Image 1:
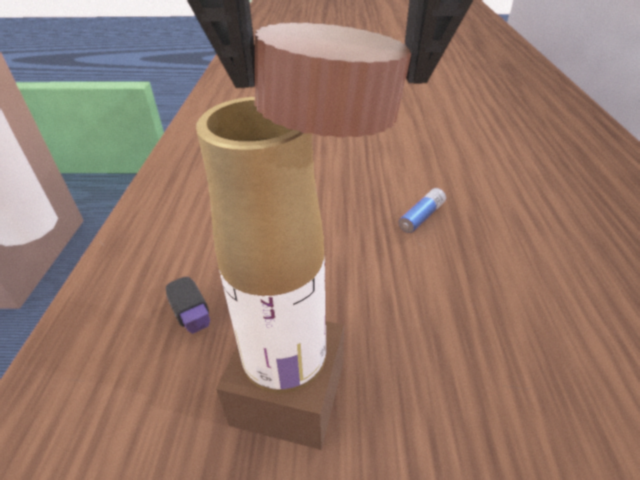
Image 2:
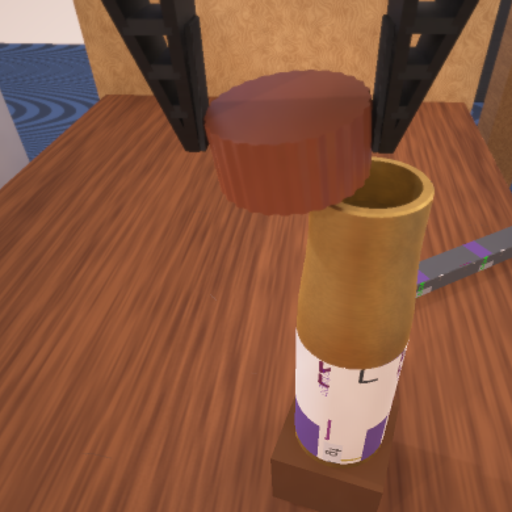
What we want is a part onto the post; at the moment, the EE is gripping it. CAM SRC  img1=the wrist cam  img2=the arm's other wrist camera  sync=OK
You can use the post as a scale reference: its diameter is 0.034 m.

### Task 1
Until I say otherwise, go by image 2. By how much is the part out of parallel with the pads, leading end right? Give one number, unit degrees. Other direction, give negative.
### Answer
7

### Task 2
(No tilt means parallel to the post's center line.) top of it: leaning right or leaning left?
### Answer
left

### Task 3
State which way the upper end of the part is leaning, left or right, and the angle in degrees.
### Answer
Left, 6 degrees

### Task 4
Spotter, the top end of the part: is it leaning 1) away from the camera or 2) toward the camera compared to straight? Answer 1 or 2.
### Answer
2

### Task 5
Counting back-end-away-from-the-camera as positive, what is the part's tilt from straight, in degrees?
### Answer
-5 degrees

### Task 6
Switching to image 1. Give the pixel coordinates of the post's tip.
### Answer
(254, 118)

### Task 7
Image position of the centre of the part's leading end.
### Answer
(326, 107)

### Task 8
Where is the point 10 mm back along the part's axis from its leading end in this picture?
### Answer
(330, 72)

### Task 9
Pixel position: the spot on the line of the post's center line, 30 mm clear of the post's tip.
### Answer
(240, 5)

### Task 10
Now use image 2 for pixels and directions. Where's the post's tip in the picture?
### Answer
(371, 182)

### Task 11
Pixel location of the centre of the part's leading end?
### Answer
(294, 170)

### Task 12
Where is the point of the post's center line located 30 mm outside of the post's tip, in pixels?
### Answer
(387, 62)

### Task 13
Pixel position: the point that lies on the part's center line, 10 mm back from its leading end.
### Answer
(289, 136)

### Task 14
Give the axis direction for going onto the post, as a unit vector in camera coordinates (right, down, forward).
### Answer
[0.01, 0.72, 0.69]

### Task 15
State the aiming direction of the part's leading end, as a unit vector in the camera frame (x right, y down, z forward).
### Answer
[0.13, 0.67, 0.73]

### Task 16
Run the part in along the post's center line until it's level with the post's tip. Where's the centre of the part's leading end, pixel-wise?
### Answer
(294, 181)

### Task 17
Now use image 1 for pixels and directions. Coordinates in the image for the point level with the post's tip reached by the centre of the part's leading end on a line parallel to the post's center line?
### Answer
(326, 117)
